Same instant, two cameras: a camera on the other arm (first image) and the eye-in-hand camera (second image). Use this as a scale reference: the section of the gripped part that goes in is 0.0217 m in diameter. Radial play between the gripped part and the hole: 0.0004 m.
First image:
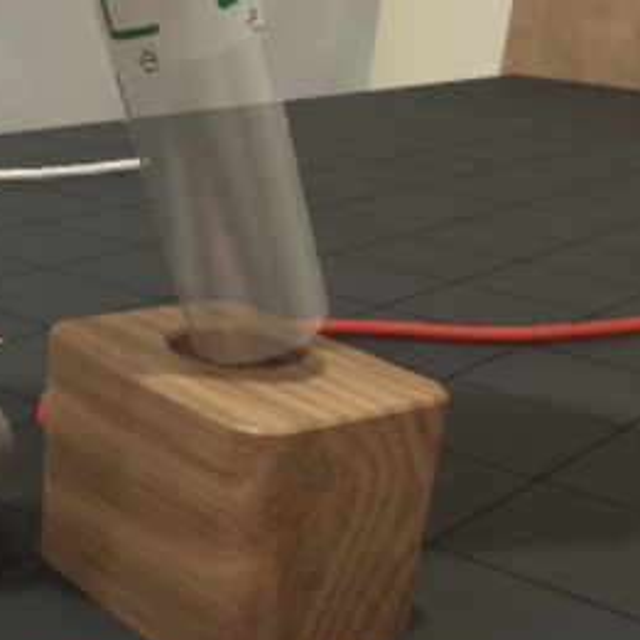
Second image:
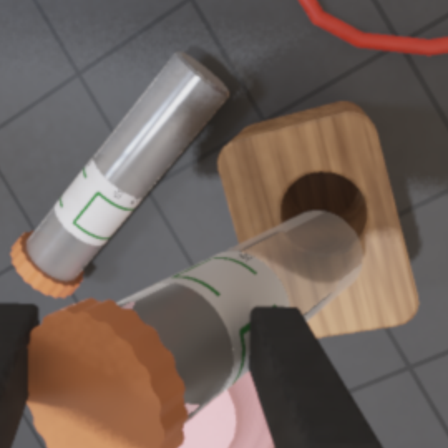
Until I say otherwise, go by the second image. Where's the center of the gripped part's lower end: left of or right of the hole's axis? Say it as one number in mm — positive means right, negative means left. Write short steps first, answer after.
Tip at [322, 251], hole at [322, 213]
Gap along the axis ≈ 4.5 mm
Pushed straight in, it lands at [322, 246]
Its miss has a component of 1.0 px left
Scale that way ≈ 3.92 px/mm
Offset = 1.0 / 3.92 = 0.3 mm
=> -0.3
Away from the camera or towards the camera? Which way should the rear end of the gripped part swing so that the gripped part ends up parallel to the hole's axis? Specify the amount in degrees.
2° away
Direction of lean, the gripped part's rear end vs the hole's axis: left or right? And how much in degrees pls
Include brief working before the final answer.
Tip at [322, 251]
50 mm back along its center line: [227, 312]
If it were straight, that would be at [322, 332]
The difference has a component of 97.0 px left
At about 5.4 px/mm, that's 97.0 / 5.4 = 18.0 mm
Its rear end leans asin(18.0 / 50) = 21° that way, so its tip points right
=> 21° left
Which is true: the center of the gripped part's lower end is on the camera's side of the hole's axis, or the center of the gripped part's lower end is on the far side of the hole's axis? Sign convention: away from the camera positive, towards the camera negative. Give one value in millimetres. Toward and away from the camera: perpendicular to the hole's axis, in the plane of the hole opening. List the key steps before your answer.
The second image: tip at [322, 251], hole at [322, 213]
The first image: tip at [262, 334], hole at [236, 345]
Let g be the gap along the axis, d the offset away from the second image's camera, and s the offset to the right in the second image
s ≈ -0.3 mm
In the second image it looks 9.7 mm out along the axis: 0.24 g + 0.97 d = 9.7
In the first image it looks 2.0 mm out along the axis: 0.96 g - 0.25 d + 0.13 s = 2.0
Solving: g = 4.4 mm, d = 8.9 mm
=> 8.9
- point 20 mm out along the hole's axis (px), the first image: [249, 221]
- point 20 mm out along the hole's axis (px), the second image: [323, 234]
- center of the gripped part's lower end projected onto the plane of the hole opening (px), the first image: [258, 362]
